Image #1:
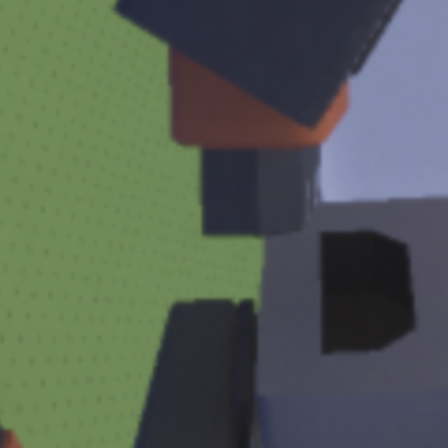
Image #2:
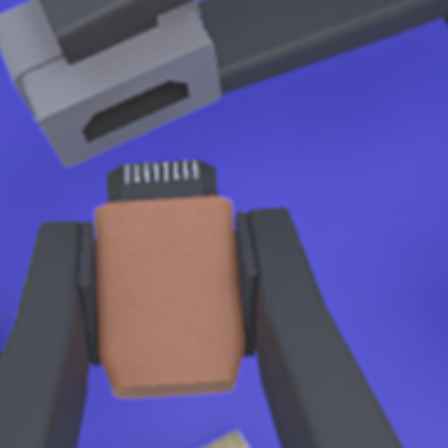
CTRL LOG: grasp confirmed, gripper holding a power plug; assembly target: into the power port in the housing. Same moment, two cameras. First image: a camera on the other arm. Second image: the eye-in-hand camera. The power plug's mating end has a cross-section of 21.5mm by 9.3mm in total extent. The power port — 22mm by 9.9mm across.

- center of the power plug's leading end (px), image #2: (161, 171)
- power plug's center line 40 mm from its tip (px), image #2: (173, 373)
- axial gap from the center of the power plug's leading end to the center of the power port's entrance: 9.8 mm
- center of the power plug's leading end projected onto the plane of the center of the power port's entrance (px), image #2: (141, 130)

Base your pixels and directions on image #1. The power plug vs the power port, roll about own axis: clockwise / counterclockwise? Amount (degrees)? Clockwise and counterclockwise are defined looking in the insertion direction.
clockwise, 6 deg

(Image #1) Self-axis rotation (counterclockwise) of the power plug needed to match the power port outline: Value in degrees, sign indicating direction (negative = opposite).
6
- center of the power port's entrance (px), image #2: (135, 108)

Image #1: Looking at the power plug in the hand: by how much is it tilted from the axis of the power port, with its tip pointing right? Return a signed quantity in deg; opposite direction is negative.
-3

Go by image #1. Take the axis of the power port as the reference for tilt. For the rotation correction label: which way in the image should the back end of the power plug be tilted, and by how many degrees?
Left, 3°
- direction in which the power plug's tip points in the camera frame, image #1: [0.02, 0.98, 0.19]
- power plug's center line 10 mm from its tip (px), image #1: (265, 117)

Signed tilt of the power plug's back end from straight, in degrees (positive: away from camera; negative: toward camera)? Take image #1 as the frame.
+20°

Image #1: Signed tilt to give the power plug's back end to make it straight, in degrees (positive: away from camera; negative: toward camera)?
-20°
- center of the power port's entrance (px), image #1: (366, 287)

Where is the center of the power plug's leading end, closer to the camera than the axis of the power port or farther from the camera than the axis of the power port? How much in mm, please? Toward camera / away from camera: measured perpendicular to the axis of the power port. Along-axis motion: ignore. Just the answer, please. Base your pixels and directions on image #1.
farther, 0.6 mm
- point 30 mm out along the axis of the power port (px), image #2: (200, 245)

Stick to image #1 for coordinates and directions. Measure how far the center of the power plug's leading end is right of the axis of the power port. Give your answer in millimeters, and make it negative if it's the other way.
-9.7

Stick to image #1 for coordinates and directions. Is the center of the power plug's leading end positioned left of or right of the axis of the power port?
left
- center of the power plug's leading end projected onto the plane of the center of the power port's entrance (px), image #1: (275, 290)
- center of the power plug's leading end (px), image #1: (267, 213)

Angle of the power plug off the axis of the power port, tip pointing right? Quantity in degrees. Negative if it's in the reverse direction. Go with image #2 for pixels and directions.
20

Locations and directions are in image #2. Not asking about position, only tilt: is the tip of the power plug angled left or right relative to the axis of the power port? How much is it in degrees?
right, 20 deg
